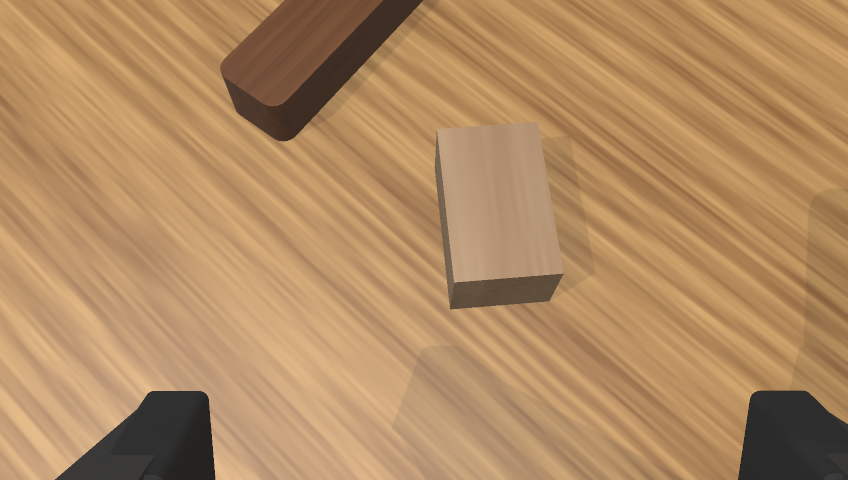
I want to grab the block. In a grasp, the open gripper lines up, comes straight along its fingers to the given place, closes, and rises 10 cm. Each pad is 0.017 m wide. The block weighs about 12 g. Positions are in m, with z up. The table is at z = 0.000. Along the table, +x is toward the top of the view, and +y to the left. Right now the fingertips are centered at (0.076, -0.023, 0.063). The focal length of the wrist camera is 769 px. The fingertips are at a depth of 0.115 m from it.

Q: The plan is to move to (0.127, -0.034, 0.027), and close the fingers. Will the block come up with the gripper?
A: No

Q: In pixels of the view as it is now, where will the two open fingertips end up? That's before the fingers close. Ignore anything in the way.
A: (331, 229) and (693, 230)

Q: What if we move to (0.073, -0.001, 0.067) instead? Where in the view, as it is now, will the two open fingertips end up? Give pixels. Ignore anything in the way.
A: (52, 464) and (607, 463)

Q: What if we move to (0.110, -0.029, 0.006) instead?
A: (313, 333) and (649, 333)

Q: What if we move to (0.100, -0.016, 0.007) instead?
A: (253, 374) and (598, 374)

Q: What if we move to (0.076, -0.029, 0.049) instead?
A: (273, 460) and (746, 459)
